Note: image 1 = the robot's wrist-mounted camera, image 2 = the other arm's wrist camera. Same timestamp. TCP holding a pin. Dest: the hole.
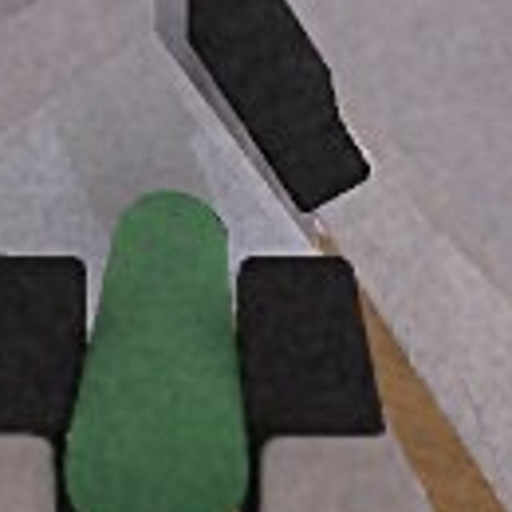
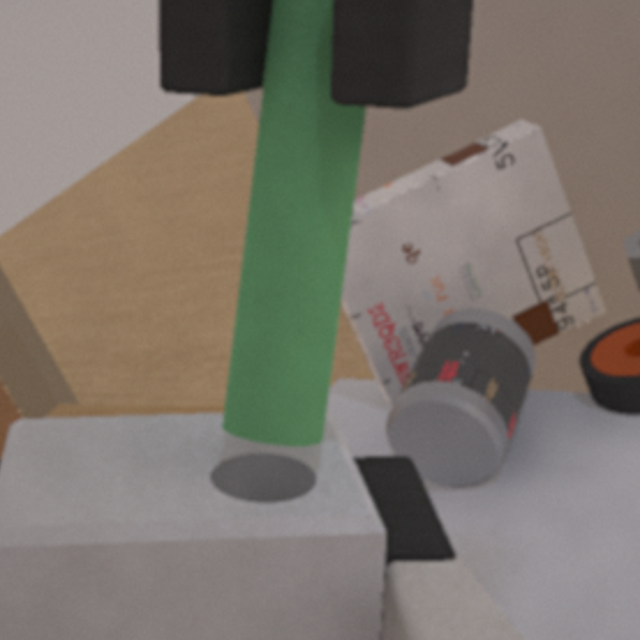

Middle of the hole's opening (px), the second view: (263,476)
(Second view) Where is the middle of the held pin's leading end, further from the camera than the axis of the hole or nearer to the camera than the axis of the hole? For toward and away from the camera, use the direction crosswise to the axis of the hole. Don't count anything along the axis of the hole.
Further
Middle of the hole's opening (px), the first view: (170,246)
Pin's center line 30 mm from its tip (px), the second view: (315,93)
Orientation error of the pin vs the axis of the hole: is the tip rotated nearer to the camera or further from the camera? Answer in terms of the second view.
Nearer
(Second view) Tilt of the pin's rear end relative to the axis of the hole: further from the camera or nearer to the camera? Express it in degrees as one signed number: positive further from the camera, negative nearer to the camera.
12
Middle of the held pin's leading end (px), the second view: (272,432)
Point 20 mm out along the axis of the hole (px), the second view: (267,260)
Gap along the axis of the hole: 4 mm
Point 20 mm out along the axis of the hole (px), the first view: (167,374)
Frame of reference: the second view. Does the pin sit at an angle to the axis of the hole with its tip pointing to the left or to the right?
Left
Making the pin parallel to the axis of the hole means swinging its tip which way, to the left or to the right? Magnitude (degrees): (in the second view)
Right, 6°
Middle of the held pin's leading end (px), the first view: (168,247)
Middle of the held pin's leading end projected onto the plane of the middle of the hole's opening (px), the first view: (169,227)
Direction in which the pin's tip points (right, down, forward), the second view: [-0.12, 0.99, 0.10]
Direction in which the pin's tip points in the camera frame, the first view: [0.01, -0.06, 1.00]
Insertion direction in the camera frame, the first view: [0.01, -0.30, 0.95]
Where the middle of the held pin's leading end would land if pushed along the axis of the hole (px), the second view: (271,469)
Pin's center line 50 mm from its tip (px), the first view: (156,461)
